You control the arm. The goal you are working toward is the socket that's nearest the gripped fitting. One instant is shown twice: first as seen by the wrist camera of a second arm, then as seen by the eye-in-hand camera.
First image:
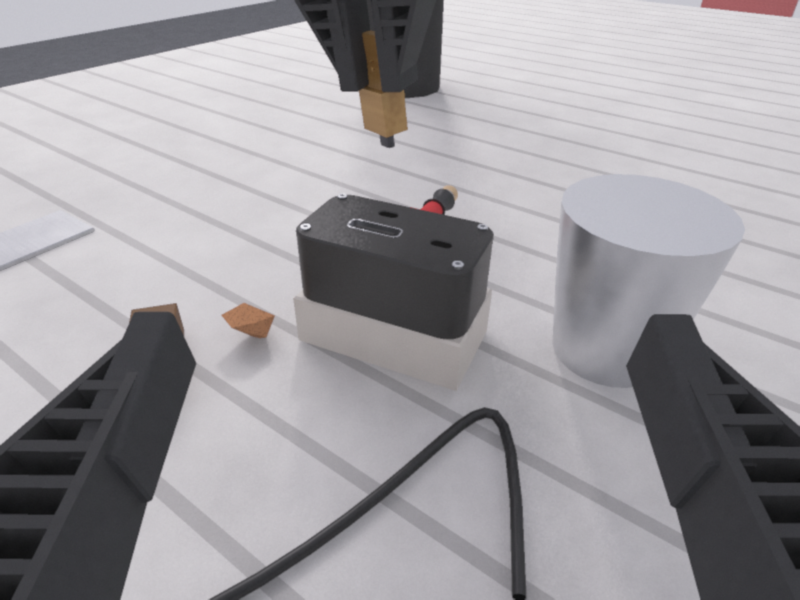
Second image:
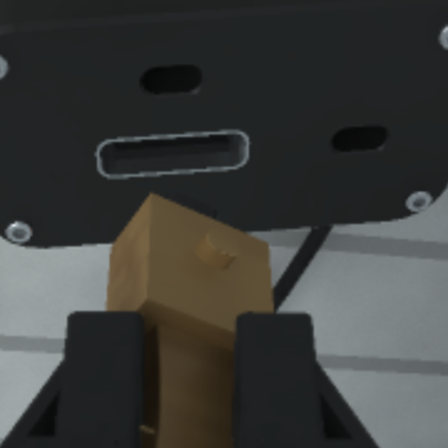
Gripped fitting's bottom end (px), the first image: (387, 145)
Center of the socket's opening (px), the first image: (388, 214)
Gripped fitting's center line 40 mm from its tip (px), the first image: (373, 33)
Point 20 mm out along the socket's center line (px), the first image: (388, 168)
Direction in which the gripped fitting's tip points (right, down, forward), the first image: [0.11, 0.81, 0.58]
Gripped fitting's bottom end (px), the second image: (189, 207)
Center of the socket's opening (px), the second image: (172, 81)
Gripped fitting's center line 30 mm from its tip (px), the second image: (188, 413)
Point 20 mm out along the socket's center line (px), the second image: (188, 170)
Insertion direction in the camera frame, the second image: [-0.10, -0.71, 0.70]
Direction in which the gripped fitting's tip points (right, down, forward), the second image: [0.02, -0.74, 0.68]
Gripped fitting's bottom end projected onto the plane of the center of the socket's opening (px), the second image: (165, 73)
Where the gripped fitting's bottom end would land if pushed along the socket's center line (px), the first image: (387, 212)
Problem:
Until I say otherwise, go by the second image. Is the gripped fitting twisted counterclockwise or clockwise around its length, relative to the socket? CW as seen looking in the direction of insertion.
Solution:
Clockwise
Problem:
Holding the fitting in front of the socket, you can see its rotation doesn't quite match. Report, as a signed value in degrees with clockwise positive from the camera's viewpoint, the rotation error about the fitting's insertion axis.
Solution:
+30 degrees
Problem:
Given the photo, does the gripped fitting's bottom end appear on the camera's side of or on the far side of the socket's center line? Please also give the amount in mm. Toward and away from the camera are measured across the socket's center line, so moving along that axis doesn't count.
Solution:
Camera's side, 1.6 mm
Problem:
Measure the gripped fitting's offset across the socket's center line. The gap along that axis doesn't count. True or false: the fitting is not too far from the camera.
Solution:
True
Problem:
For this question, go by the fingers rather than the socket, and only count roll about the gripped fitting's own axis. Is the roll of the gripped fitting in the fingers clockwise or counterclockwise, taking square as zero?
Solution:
Clockwise
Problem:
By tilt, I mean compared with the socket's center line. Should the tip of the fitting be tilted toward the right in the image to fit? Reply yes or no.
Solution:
no
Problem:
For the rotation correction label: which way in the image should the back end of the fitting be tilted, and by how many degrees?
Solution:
Right, 7°
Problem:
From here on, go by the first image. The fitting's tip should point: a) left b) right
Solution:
a
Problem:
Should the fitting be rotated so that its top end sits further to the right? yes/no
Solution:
yes
